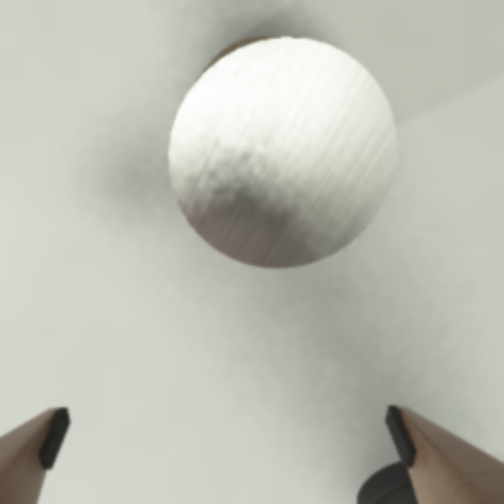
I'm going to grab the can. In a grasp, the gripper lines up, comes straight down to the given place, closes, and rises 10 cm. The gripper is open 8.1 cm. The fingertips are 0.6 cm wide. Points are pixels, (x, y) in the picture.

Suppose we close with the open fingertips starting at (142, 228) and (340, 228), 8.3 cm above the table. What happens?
It slips out as the fingers close.
